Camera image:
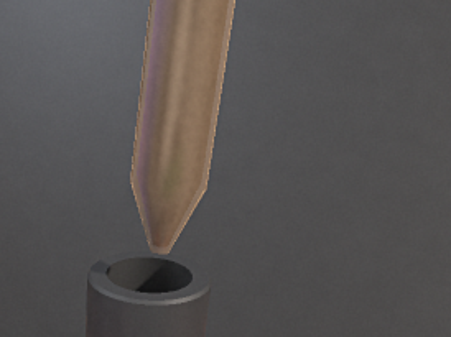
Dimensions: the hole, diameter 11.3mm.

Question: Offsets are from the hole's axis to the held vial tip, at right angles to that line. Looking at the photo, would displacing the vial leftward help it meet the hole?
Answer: Yes

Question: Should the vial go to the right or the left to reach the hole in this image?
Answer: The left

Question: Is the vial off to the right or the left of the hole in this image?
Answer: The right

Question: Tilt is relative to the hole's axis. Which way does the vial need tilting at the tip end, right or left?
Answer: Right

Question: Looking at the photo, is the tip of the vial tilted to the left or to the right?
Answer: To the left.

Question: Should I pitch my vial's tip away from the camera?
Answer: Yes.

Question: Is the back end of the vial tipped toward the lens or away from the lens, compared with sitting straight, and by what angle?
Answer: Away from the lens, 6.9°

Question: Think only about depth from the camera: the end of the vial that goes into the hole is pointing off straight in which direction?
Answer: Toward the camera

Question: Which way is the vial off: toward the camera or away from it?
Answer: Toward the camera, 2.5 mm.

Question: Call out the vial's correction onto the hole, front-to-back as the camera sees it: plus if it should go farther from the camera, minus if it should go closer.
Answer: +2.5 mm

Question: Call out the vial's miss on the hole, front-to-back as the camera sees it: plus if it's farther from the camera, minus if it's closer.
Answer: -2.5 mm
